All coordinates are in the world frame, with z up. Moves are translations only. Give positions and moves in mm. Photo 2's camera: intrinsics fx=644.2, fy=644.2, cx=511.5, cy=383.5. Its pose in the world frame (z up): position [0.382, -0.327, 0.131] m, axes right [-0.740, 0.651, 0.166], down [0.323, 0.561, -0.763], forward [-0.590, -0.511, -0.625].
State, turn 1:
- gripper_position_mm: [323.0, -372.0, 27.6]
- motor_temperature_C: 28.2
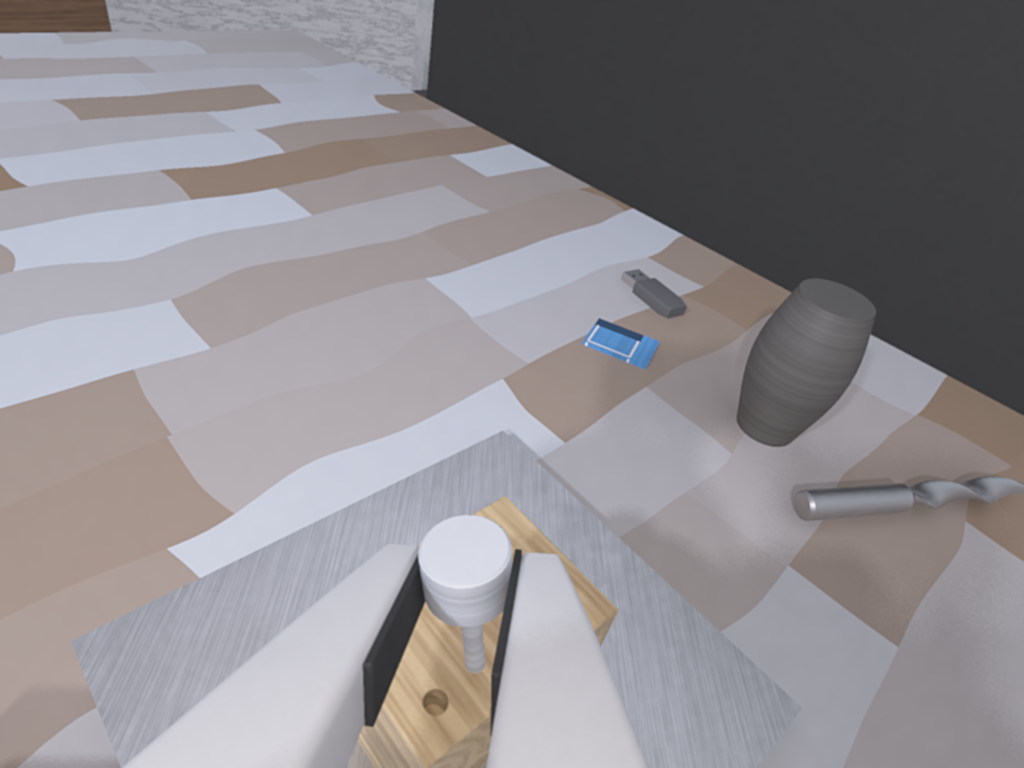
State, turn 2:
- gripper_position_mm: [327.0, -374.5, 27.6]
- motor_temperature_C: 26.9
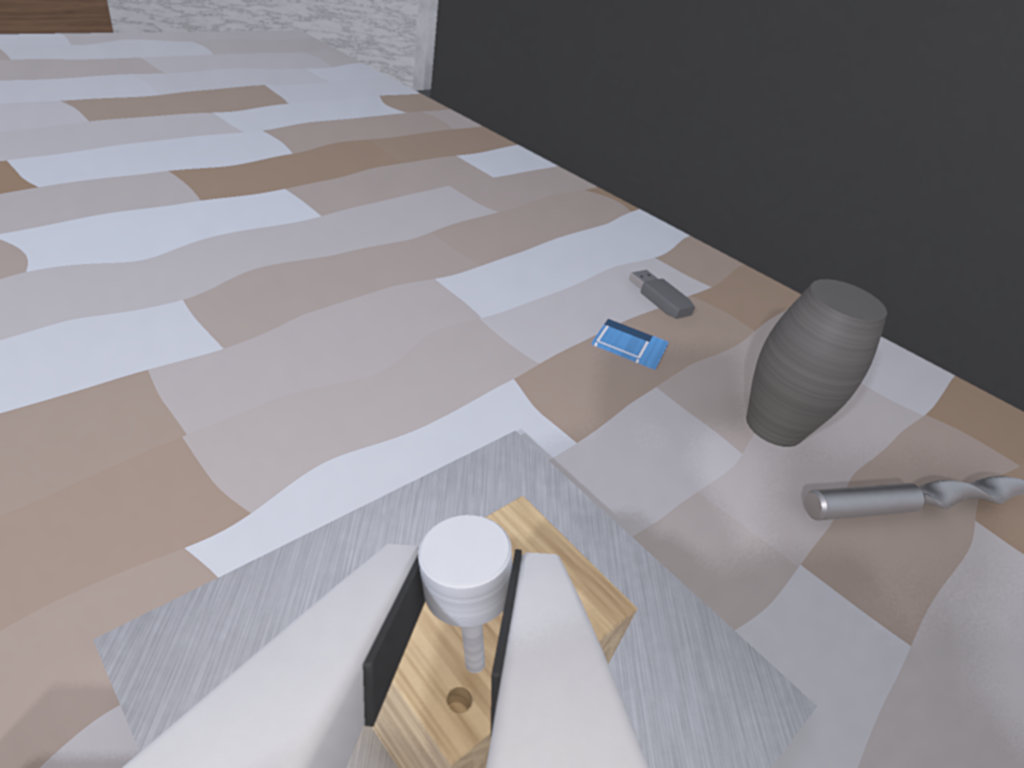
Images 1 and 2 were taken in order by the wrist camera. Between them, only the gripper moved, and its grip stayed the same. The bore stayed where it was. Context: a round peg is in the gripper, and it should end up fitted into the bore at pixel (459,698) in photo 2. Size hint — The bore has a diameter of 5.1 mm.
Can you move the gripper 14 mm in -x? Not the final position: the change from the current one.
[-14.0, 0.0, 0.0]
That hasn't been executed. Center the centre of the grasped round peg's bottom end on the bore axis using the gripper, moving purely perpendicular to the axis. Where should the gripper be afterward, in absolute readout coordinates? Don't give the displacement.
[332.6, -371.8, 27.6]
